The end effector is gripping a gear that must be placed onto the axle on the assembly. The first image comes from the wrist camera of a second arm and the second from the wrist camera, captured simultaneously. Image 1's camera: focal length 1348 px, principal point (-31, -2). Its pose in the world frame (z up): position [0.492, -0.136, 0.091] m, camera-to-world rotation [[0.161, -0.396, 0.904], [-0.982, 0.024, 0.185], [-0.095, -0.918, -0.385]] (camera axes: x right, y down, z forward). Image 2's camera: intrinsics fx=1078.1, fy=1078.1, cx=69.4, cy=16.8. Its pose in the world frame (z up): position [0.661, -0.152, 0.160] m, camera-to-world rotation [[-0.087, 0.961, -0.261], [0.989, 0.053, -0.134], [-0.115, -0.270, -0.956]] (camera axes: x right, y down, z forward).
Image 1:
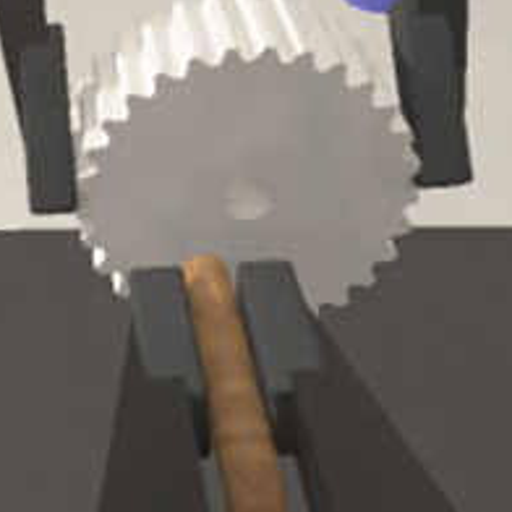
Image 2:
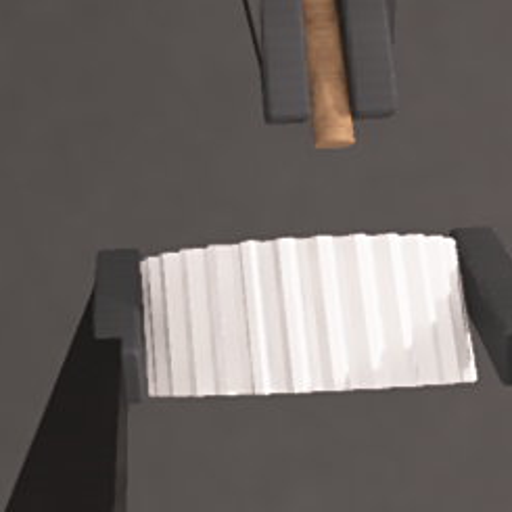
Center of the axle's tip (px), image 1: (204, 274)
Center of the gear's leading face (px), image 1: (247, 198)
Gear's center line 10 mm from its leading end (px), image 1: (235, 158)
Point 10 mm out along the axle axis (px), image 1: (193, 227)
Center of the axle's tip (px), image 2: (334, 144)
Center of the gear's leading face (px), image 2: (293, 254)
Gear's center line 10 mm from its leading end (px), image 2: (301, 324)
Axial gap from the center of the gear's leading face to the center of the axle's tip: 15.9 mm
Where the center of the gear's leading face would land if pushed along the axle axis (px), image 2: (281, 148)
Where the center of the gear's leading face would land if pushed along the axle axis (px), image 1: (268, 271)
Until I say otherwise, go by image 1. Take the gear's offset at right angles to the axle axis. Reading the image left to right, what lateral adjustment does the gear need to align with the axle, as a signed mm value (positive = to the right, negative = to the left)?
-7.7 mm
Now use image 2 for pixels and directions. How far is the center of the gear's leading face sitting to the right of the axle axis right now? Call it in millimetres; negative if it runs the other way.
-7.8
